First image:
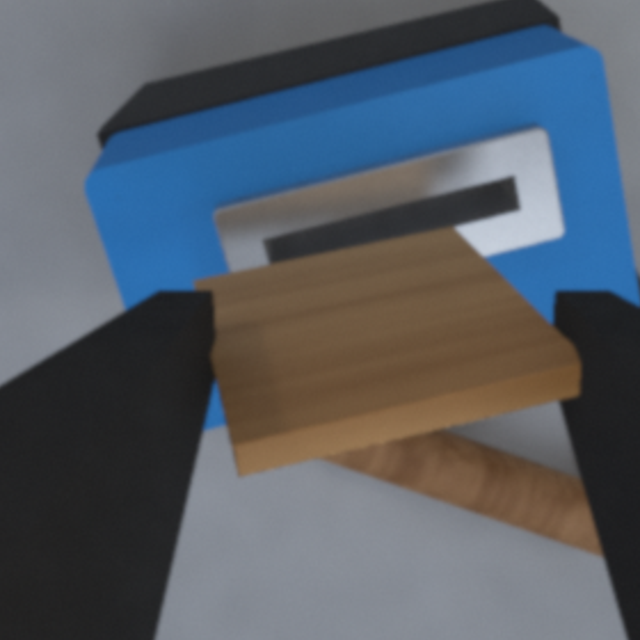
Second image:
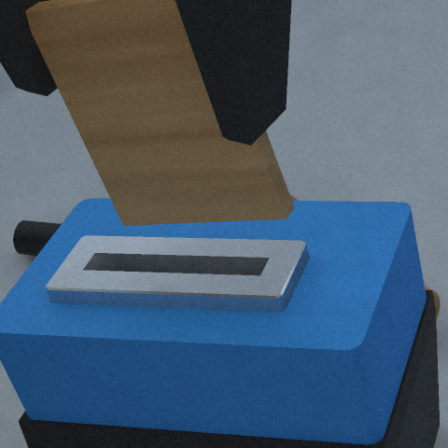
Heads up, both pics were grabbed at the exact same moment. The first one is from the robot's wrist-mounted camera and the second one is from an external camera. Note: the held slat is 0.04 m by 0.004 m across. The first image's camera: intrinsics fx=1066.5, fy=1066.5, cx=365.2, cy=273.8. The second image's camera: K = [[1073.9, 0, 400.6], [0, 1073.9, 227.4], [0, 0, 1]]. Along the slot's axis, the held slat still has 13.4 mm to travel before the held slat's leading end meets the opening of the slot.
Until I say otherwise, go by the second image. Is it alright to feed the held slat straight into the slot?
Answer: Not yet. Swing the held slat's back end 5° to the right and 6° nearer to the camera, pivoting on its leading end. Twist it 6° anticlockwise, as seen from its back end. Move the held slat 9.3 mm to the left and 6.9 mm further from the camera. Then guide it straight in.
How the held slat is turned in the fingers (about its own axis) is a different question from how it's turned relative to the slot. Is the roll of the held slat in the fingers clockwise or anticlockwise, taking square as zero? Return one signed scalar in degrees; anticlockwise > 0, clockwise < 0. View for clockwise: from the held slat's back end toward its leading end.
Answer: 8
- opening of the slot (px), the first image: (392, 224)
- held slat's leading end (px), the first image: (327, 264)
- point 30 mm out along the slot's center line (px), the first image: (419, 290)
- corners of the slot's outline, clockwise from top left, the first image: (261, 239), (514, 175), (521, 210), (271, 273)
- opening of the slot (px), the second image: (174, 263)
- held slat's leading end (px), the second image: (206, 217)
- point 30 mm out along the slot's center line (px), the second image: (134, 147)
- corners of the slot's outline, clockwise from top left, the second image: (94, 252), (269, 257), (260, 275), (82, 270)
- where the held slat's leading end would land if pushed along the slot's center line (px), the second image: (222, 267)
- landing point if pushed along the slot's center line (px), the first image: (322, 237)
